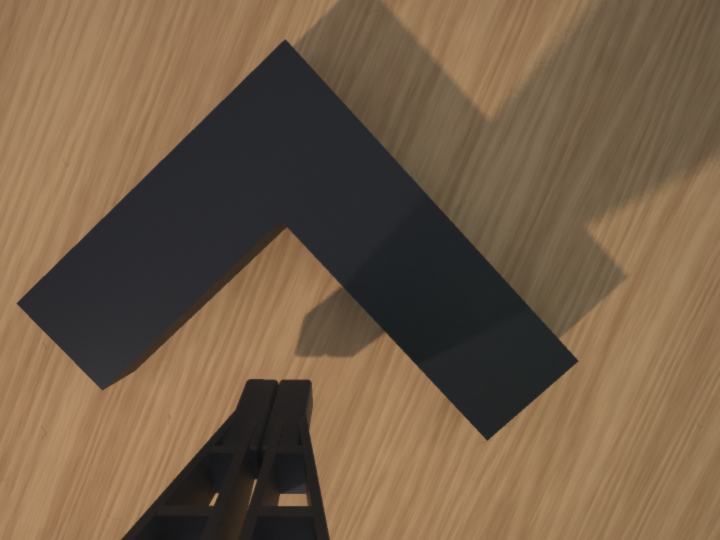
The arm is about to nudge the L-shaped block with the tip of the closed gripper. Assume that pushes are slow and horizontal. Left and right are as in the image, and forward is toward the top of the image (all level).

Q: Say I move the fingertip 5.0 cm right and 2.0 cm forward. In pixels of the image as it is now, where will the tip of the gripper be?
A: [486, 314]

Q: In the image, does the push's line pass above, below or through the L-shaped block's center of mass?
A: Below it

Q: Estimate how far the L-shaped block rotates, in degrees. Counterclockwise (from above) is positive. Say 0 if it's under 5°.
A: 22
